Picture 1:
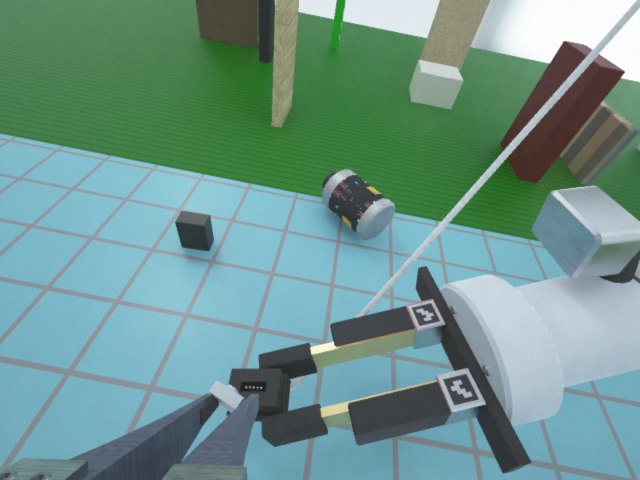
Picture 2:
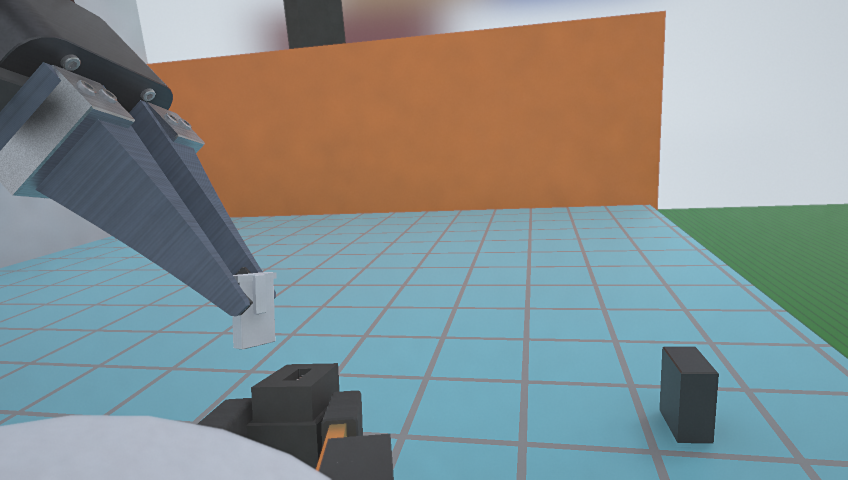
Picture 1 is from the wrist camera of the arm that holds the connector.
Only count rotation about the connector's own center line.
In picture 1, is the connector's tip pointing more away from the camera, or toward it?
away

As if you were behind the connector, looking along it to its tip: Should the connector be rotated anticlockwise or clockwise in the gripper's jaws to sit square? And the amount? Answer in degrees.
anticlockwise, 27 degrees

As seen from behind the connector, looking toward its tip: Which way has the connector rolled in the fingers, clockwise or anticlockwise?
clockwise
